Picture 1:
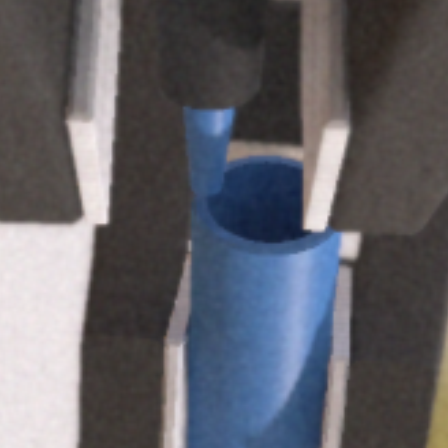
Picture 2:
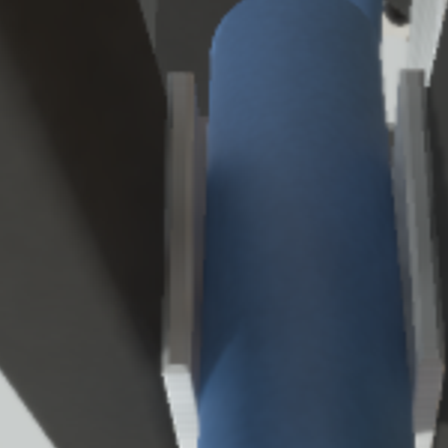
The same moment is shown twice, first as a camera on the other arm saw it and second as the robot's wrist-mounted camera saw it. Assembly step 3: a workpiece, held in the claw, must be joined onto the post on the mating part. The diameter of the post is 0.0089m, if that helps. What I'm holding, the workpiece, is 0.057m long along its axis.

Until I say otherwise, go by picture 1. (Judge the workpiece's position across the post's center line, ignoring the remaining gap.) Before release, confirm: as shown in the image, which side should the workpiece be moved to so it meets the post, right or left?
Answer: Left
